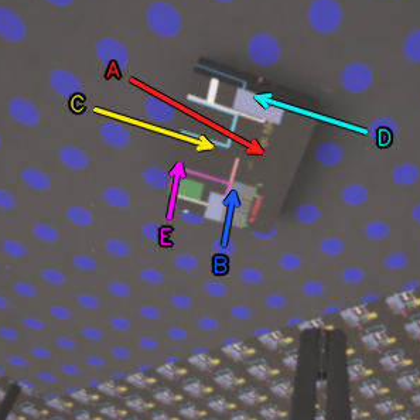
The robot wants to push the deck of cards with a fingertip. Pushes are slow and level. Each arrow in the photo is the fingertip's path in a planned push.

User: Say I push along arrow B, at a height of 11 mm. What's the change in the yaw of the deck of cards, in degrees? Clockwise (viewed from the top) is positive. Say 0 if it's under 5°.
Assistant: 0
